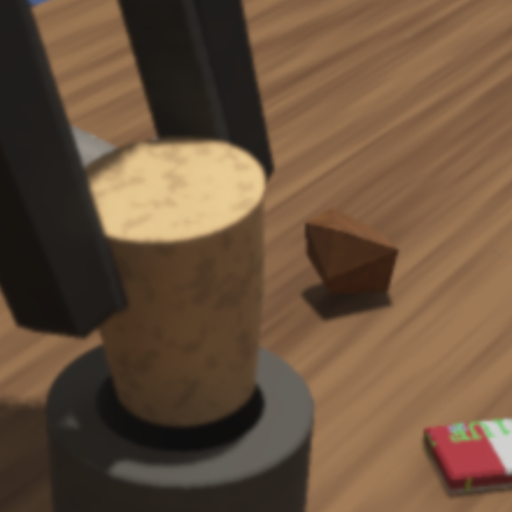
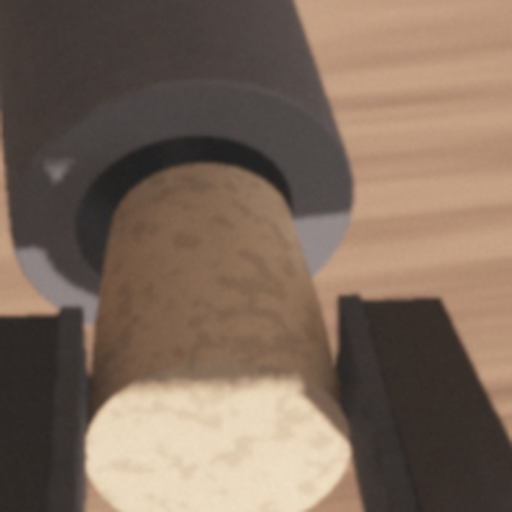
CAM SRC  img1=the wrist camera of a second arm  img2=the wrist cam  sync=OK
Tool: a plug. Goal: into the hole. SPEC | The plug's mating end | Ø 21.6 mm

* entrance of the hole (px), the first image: (180, 400)
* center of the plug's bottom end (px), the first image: (186, 380)
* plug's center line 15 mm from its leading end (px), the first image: (176, 283)
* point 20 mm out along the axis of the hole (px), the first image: (181, 265)
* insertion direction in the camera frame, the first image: [-0.03, 0.74, 0.67]
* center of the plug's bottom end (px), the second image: (201, 234)
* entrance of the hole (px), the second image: (184, 220)
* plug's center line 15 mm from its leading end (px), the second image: (209, 342)
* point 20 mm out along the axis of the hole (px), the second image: (216, 367)
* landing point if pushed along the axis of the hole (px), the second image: (197, 218)
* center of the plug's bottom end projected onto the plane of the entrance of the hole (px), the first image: (186, 396)

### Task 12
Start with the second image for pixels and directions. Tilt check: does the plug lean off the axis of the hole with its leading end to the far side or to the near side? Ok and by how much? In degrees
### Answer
3.1 degrees to the far side

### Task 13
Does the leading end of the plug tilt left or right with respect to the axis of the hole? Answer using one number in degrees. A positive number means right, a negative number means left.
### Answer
5.5
